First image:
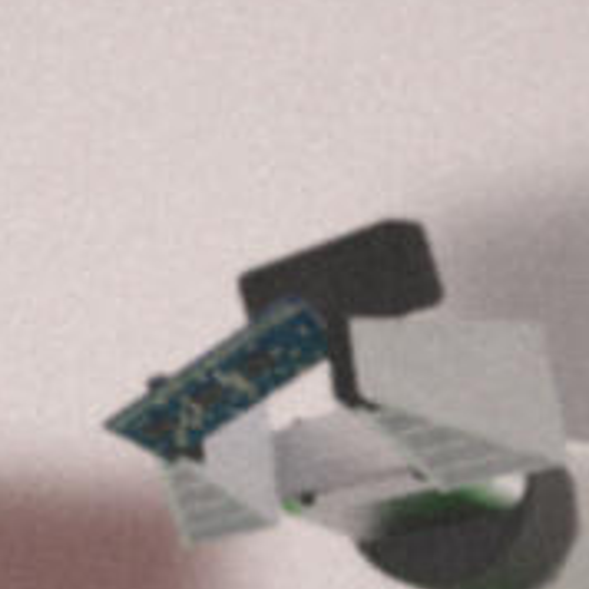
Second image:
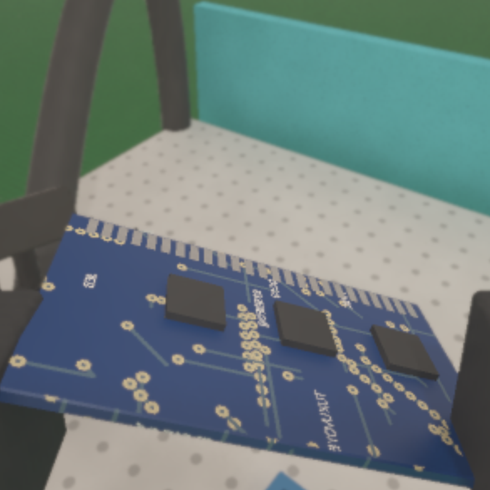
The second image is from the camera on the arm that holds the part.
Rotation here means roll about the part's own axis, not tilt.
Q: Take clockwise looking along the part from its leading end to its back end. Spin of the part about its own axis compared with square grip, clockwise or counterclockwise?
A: Counterclockwise

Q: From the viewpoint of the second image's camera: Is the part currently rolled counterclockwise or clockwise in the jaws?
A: Clockwise

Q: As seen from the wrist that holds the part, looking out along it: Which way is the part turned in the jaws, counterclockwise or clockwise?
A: Clockwise

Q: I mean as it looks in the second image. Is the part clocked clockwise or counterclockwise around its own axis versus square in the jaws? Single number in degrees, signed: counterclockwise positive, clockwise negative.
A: -21
